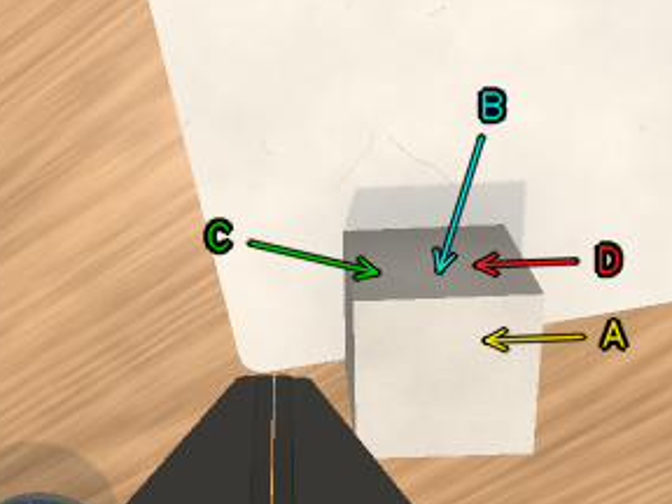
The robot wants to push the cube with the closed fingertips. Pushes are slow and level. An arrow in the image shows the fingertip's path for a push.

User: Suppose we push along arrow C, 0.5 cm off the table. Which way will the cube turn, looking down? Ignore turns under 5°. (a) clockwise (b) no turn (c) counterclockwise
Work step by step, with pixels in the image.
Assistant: The push goes from (250, 243) to (376, 272).
In the image, it goes mostly right.
The center of mass is at (433, 336). Projected to the push's height, it's at (423, 304).
The push's line passes above the center of mass.
Pushing right, above the center of mass, turns it clockwise.
Answer: a
